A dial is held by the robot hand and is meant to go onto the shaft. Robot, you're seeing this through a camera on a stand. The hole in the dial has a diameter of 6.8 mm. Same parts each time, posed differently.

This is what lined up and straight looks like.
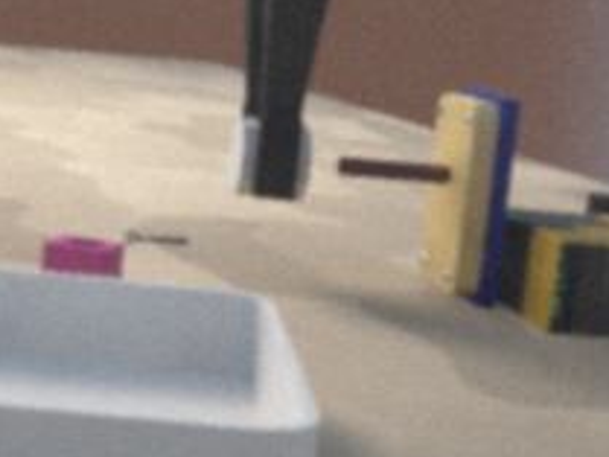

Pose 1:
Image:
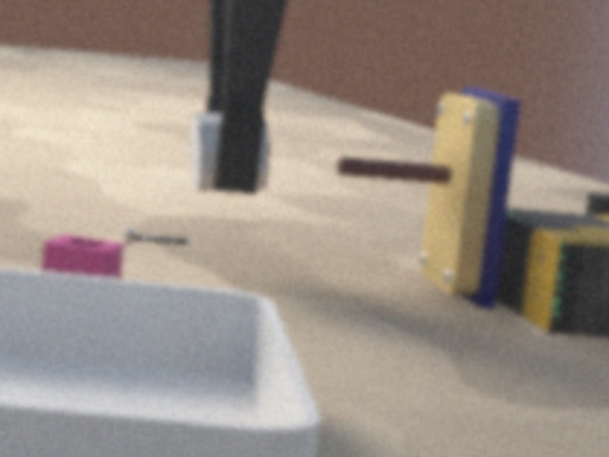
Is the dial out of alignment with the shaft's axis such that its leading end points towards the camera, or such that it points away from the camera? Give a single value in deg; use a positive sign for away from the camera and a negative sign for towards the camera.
0
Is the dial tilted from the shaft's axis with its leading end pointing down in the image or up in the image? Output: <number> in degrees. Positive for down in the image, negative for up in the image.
-6
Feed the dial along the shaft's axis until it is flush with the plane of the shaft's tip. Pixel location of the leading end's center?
(339, 158)
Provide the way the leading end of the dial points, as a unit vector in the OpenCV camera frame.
[0.99, -0.02, 0.10]
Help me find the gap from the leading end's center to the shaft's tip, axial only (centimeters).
2.51 cm

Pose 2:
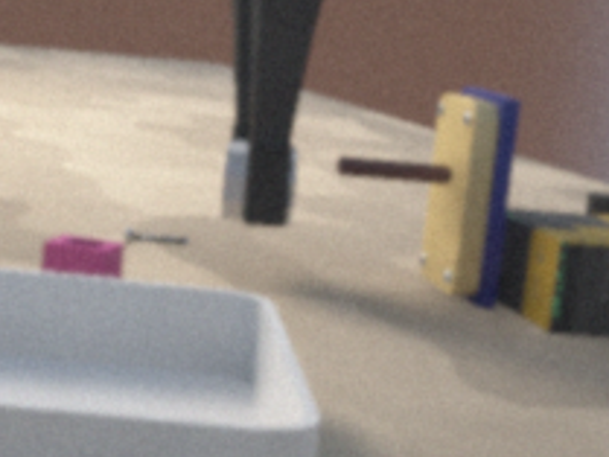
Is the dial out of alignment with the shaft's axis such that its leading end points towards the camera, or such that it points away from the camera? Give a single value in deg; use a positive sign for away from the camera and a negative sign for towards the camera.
-14
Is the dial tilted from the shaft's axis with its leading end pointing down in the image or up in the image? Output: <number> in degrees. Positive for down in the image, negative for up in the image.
1
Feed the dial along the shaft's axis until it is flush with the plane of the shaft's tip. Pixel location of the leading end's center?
(335, 190)
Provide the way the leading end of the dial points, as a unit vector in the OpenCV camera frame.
[0.98, 0.11, -0.13]
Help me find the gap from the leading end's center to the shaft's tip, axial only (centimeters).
1.35 cm

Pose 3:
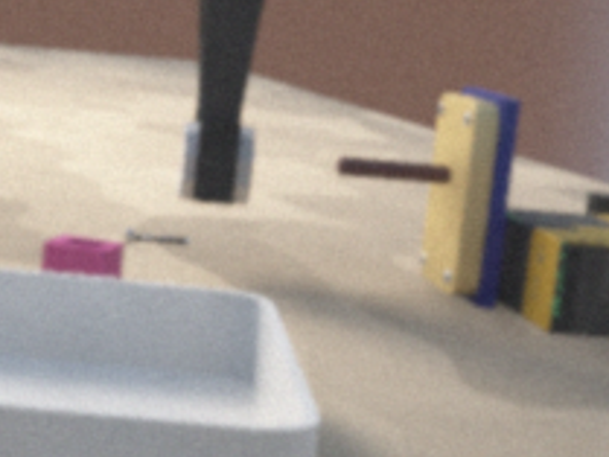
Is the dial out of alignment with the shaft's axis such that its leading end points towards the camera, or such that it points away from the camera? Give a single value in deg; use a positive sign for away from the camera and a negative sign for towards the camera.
-5
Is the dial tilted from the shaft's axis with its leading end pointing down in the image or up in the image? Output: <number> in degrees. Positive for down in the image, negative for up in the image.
0
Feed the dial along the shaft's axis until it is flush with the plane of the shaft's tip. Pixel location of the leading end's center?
(335, 174)
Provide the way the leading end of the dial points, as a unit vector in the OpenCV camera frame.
[1.00, 0.09, 0.02]
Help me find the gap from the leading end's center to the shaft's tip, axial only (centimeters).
2.83 cm

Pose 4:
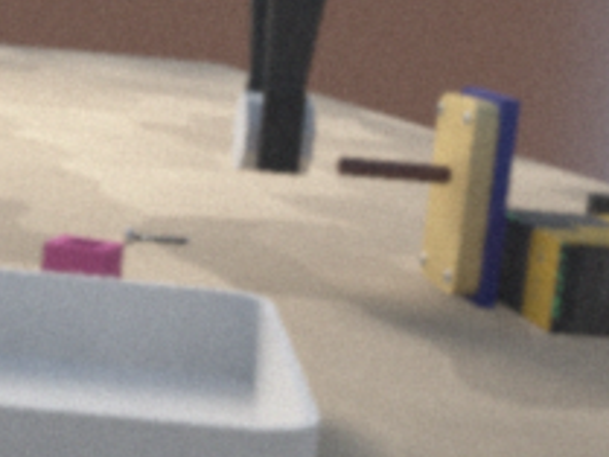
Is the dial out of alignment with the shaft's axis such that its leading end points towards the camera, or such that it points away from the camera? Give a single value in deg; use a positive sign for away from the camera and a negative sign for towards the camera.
0
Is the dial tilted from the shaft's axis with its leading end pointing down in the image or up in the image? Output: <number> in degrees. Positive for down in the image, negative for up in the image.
0
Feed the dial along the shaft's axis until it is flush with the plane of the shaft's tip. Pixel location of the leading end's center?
(341, 140)
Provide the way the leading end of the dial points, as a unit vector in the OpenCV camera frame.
[0.99, 0.08, 0.11]
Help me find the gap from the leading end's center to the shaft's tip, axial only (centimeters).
1.12 cm

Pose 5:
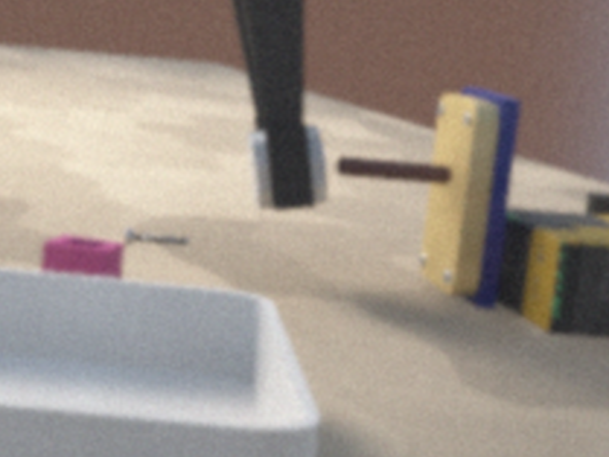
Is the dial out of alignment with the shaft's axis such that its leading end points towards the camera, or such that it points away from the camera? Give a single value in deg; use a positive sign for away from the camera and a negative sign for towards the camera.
-5
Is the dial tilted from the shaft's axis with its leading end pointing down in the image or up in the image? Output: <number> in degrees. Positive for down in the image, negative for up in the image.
-12
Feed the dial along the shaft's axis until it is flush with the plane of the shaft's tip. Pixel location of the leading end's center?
(338, 165)
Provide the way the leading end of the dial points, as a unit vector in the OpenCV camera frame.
[0.99, -0.12, 0.01]
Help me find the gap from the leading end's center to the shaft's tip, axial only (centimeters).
0.57 cm

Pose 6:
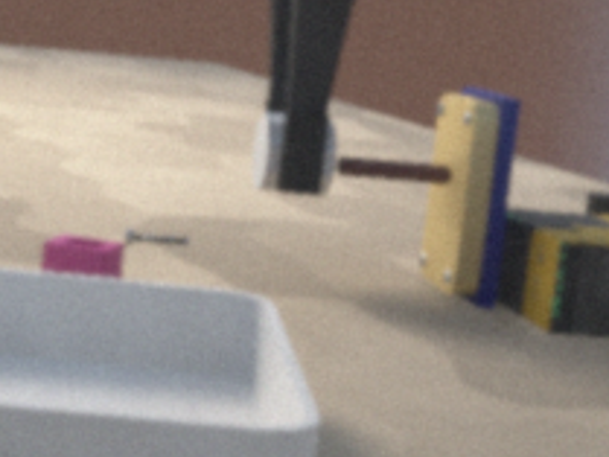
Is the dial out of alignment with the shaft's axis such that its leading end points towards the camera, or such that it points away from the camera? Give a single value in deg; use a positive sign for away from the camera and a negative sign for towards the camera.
1
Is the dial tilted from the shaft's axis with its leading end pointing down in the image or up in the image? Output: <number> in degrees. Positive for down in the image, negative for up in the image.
0
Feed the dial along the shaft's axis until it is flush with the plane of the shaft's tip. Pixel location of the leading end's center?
(336, 158)
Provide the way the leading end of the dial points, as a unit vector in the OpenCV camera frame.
[0.99, 0.09, 0.12]
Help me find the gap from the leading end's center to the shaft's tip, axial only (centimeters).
0.30 cm

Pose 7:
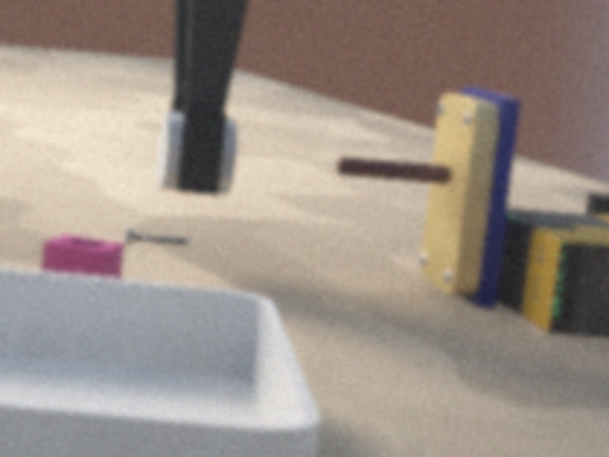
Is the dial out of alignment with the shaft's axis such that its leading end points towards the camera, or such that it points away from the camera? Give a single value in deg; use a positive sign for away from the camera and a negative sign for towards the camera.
0
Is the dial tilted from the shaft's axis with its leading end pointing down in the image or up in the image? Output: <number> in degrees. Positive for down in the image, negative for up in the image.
0
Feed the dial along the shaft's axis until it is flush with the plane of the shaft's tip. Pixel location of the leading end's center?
(337, 166)
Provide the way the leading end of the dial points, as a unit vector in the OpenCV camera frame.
[0.99, 0.08, 0.11]
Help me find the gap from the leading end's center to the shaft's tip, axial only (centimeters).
3.52 cm
